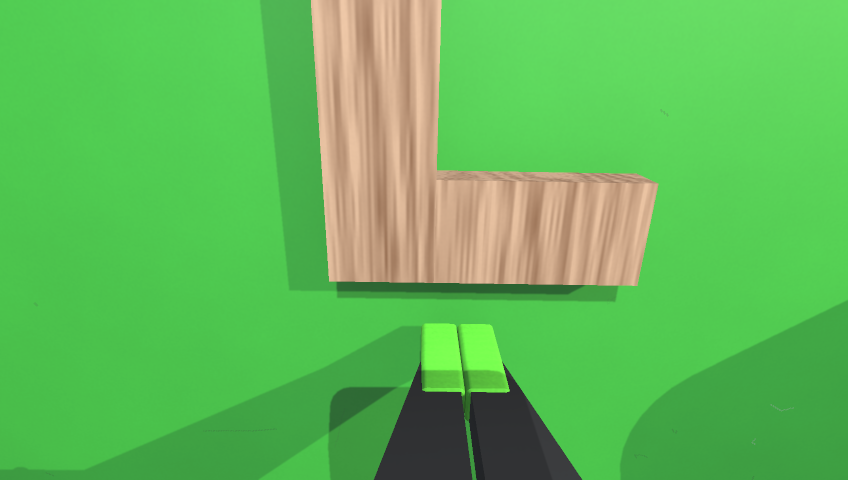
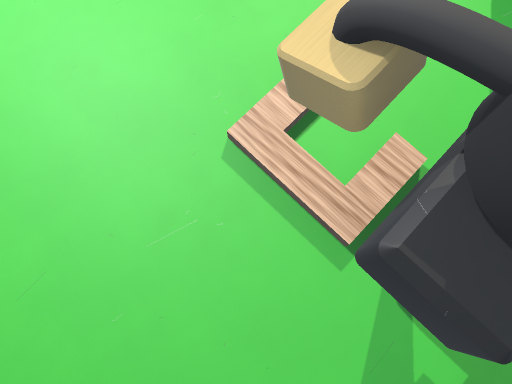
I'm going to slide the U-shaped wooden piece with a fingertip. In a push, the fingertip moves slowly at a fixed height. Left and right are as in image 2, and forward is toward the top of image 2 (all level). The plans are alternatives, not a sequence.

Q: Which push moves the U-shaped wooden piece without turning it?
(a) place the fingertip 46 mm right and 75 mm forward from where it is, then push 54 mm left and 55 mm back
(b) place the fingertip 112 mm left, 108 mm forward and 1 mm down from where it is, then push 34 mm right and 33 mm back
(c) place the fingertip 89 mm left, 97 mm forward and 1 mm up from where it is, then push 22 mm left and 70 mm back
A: (b)
